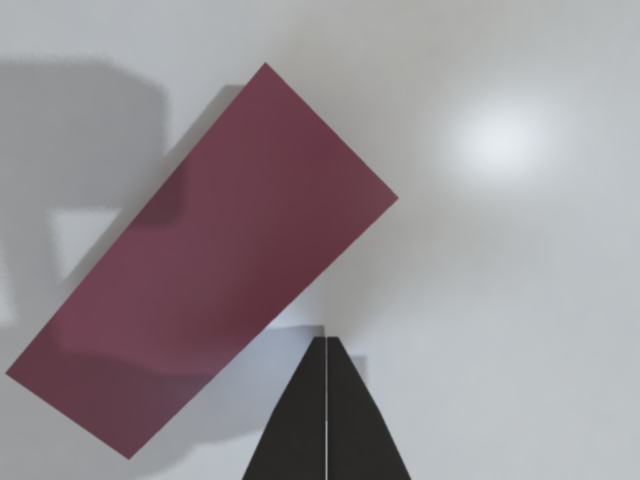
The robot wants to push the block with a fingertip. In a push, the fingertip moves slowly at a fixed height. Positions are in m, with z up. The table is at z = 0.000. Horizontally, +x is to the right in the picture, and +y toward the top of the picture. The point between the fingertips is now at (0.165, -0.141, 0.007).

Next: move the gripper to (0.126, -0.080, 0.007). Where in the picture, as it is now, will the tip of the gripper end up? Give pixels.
(190, 168)

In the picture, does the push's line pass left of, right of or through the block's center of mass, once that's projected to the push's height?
Right of it

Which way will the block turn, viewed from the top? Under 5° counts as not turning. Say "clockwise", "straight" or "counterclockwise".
counterclockwise
